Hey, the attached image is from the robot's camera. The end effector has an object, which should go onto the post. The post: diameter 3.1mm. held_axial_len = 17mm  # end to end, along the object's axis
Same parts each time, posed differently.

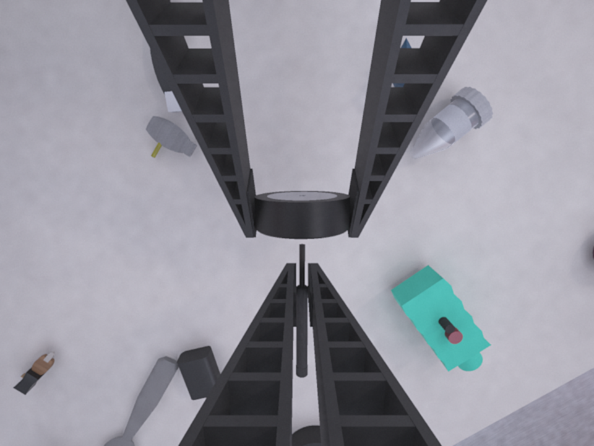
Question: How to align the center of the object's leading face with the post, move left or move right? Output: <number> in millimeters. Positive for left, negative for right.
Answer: 0.0
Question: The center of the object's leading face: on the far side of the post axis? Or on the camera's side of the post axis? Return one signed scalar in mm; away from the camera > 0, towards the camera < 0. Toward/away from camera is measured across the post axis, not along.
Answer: 1.9
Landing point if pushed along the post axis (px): (302, 243)

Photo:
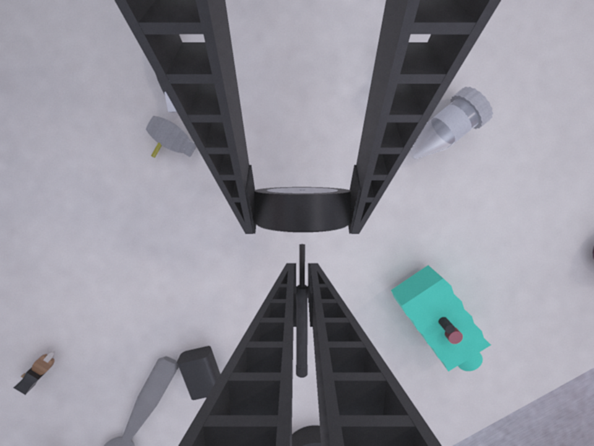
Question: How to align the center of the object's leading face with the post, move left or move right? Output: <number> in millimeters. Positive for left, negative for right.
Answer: 0.0
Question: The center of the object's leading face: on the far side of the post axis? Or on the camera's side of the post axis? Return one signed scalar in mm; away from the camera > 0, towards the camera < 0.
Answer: 0.0
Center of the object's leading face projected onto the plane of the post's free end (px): (302, 244)

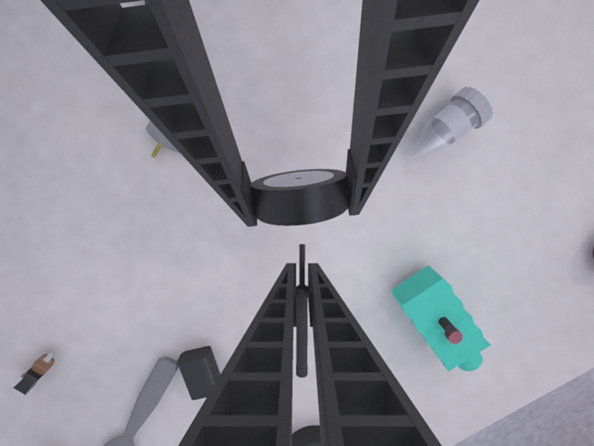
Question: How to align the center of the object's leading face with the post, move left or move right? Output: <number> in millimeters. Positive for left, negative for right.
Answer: -0.2
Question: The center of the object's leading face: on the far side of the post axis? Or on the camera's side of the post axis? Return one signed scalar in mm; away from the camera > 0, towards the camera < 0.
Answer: 2.9
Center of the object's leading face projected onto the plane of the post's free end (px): (301, 243)

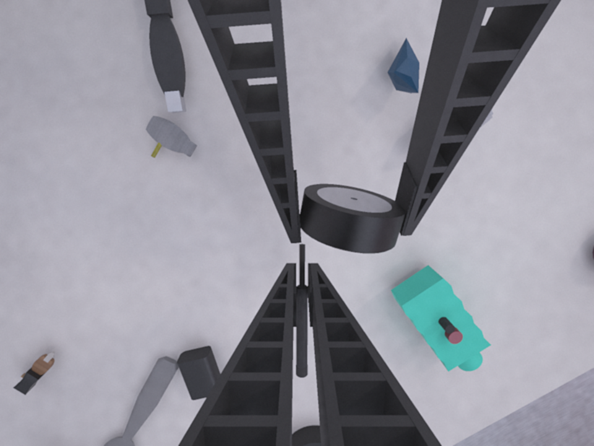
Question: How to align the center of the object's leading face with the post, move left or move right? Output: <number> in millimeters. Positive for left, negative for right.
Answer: 21.9
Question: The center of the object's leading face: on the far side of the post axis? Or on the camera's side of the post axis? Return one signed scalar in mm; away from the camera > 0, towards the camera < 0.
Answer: -5.2
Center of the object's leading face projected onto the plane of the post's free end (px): (345, 248)

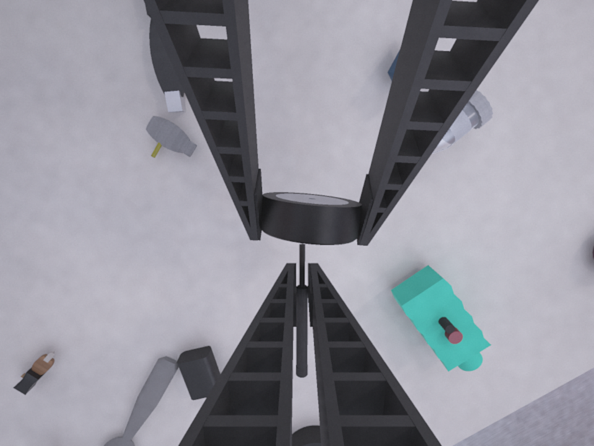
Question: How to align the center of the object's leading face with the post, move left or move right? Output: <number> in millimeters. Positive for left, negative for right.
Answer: 3.2
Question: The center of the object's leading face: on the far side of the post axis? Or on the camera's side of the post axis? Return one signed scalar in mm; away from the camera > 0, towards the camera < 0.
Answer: -5.4
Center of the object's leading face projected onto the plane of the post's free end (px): (308, 247)

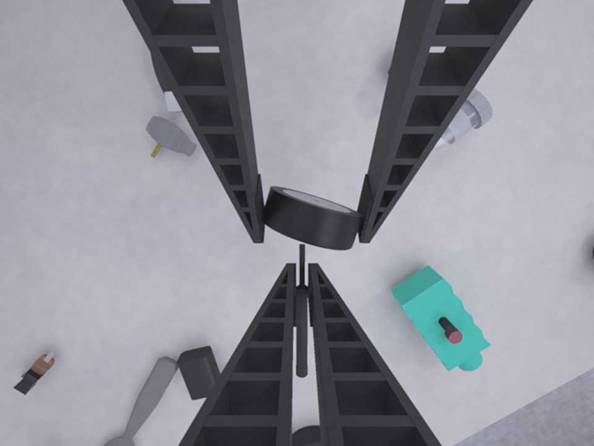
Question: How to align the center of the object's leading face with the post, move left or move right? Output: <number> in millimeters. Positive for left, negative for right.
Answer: 2.2
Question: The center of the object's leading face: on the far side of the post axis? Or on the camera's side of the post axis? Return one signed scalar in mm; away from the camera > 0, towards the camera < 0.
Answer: -2.5
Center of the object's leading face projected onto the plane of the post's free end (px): (306, 245)
